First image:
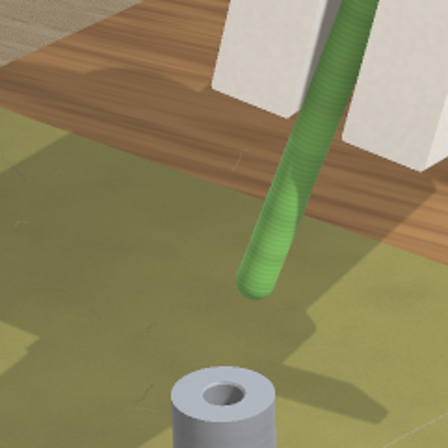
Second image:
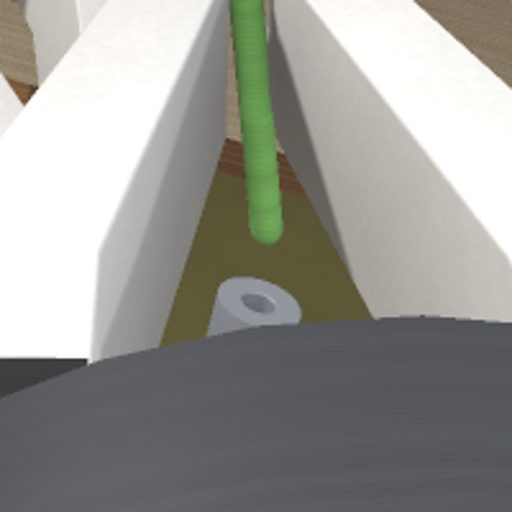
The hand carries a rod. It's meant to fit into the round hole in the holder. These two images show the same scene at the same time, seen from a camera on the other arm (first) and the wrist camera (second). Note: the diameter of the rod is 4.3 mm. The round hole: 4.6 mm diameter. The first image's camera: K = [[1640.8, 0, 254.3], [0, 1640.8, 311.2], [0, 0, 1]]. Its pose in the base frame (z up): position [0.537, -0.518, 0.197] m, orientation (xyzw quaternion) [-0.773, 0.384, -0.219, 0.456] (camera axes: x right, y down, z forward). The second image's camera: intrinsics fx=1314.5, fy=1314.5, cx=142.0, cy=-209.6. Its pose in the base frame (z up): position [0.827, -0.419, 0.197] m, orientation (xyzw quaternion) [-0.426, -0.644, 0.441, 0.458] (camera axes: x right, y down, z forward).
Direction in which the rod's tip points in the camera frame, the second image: [0.11, 0.95, 0.30]
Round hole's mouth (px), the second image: (259, 302)
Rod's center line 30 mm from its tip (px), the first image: (343, 56)
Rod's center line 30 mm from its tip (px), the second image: (249, 41)
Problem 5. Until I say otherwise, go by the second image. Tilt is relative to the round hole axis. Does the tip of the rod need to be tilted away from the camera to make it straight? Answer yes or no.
no
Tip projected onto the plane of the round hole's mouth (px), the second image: (248, 314)
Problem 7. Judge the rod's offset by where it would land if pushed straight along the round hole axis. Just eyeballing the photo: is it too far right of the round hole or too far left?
It's too far left.
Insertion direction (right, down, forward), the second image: [-0.21, 0.96, 0.19]
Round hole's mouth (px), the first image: (223, 393)
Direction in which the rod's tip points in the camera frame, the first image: [-0.32, 0.81, 0.49]
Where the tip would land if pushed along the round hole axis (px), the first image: (250, 381)
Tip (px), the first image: (249, 296)
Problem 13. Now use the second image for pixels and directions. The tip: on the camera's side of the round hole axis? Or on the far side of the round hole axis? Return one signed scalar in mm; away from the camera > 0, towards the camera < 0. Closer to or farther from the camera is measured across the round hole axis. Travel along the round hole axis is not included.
-3.8
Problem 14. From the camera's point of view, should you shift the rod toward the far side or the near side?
The far side
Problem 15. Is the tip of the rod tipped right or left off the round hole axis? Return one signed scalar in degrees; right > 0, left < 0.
16
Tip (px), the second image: (267, 241)
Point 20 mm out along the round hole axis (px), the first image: (219, 234)
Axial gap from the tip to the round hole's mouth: 11.1 mm
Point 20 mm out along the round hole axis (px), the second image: (293, 171)
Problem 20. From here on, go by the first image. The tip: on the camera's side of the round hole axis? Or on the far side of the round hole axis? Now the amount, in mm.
Far side, 2.3 mm
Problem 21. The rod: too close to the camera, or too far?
Too far
